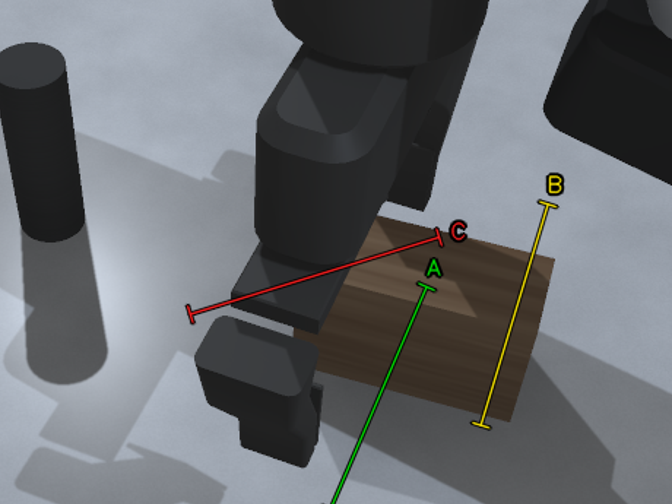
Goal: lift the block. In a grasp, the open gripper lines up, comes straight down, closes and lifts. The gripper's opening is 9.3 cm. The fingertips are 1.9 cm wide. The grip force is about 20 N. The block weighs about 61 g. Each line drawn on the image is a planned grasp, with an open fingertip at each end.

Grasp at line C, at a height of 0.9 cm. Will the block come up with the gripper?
No
